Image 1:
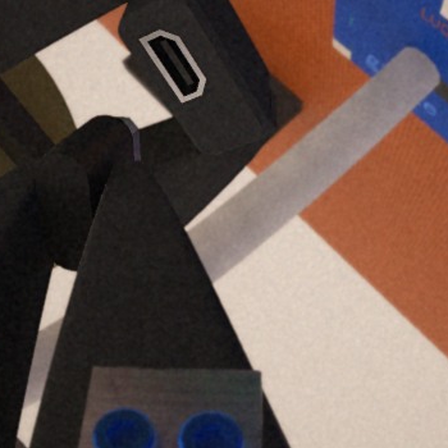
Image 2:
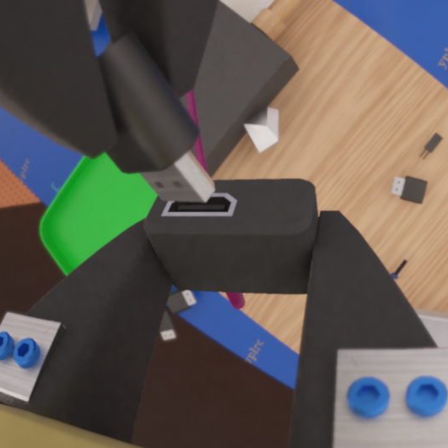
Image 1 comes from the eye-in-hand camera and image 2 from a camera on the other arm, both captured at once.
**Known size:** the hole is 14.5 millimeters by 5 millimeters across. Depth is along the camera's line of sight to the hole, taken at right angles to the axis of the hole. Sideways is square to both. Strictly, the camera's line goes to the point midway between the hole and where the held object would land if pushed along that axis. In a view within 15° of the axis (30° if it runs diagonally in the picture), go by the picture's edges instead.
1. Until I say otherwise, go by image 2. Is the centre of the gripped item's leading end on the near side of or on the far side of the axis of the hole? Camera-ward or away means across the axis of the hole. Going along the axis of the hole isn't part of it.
Near side

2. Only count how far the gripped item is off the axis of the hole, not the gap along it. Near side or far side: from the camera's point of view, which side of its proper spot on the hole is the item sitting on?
Near side

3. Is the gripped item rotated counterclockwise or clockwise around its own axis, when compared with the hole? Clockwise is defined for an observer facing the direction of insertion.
Clockwise

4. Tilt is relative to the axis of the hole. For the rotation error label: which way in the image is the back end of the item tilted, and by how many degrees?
Left, 19°
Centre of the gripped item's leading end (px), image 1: (129, 151)
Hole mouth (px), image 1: (176, 65)
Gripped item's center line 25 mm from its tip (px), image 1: (72, 207)
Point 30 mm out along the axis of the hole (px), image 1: (154, 168)
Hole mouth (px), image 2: (200, 204)
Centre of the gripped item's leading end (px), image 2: (190, 192)
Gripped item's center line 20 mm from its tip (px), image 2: (119, 100)
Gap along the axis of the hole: 14 mm
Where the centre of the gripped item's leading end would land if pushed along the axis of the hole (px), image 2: (210, 246)
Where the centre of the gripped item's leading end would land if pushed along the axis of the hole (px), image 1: (141, 109)
